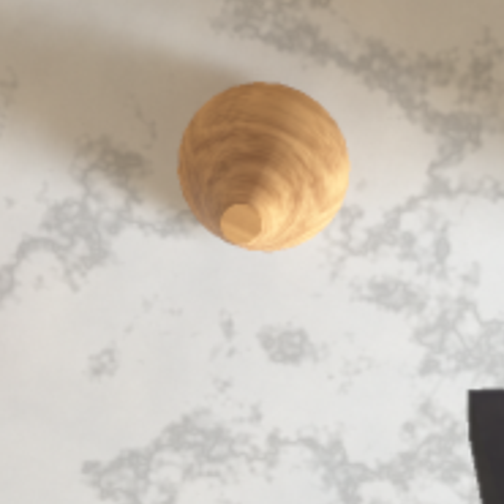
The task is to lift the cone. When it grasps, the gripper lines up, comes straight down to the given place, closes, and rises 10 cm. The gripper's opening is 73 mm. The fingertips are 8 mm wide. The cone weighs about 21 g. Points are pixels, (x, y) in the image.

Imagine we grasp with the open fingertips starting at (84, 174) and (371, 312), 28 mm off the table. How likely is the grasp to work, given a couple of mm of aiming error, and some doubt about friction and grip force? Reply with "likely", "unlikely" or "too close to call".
unlikely
